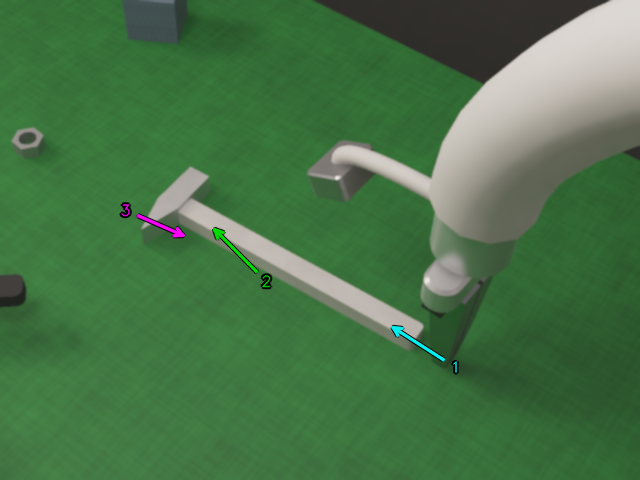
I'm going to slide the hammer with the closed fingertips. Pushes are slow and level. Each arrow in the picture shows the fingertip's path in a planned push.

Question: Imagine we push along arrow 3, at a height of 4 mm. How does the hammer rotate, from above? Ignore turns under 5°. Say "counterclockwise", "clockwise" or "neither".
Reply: counterclockwise
